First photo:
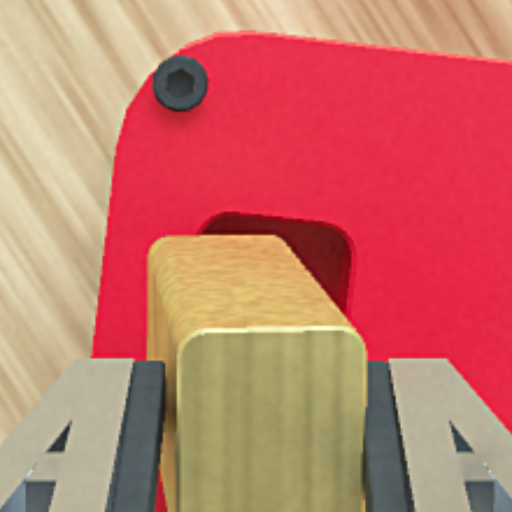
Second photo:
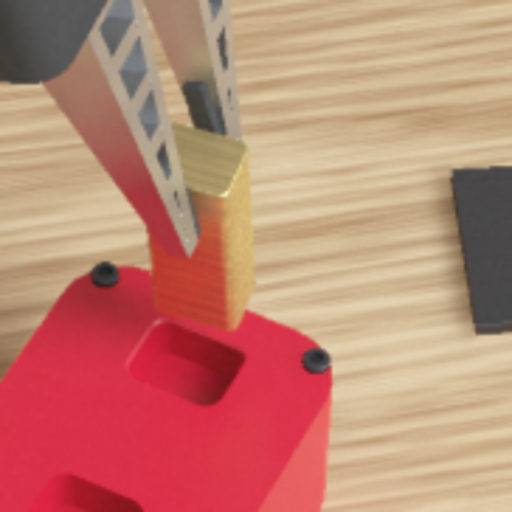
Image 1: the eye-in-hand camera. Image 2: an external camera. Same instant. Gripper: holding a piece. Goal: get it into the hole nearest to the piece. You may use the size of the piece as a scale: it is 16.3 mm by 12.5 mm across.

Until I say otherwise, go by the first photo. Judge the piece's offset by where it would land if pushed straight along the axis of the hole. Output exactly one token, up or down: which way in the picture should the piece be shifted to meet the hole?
down
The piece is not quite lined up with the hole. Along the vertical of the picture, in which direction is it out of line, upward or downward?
Upward
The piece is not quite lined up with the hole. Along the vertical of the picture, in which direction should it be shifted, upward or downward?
Downward
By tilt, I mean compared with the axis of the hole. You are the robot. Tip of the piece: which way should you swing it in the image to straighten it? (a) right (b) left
a
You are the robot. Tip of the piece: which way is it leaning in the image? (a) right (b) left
b
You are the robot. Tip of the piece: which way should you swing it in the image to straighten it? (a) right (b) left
a
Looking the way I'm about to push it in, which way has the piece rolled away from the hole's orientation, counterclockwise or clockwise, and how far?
Counterclockwise, 6°.
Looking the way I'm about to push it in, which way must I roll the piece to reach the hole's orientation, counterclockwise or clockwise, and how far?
Clockwise, 6°.
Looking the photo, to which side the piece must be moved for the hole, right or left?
Right
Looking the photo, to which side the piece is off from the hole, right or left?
Left
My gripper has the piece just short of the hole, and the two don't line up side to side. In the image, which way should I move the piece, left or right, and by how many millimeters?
Right, 5 mm
